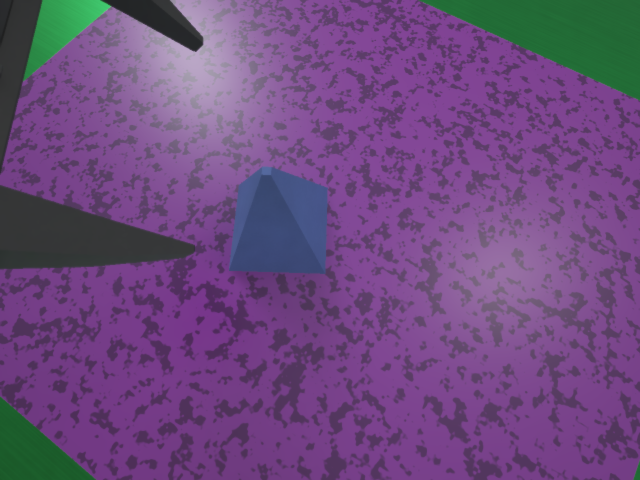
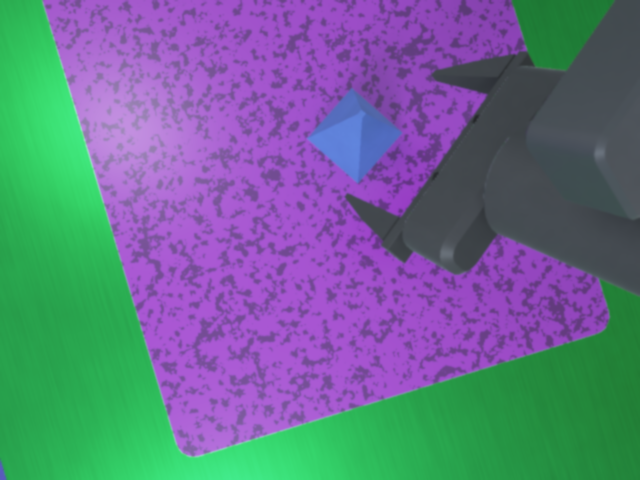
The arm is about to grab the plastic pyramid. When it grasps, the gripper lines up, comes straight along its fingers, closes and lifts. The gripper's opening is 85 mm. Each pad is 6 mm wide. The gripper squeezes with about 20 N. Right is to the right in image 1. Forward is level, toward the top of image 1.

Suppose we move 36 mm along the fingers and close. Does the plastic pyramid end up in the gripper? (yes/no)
yes
